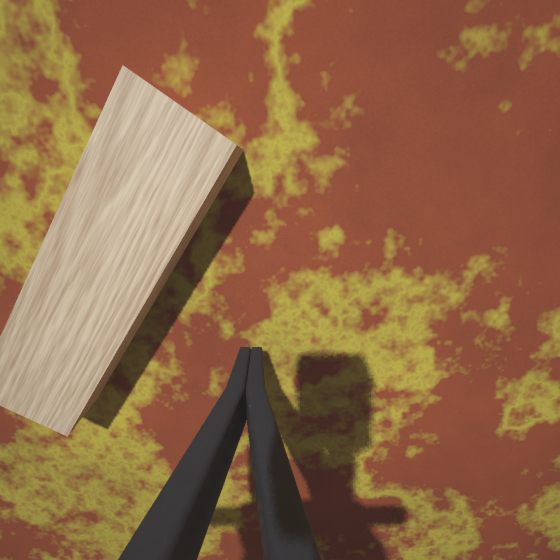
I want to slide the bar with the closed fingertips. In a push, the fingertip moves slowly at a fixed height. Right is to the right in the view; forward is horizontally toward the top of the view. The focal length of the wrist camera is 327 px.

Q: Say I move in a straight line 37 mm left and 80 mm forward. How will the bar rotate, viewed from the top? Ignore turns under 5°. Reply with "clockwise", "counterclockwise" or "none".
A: counterclockwise
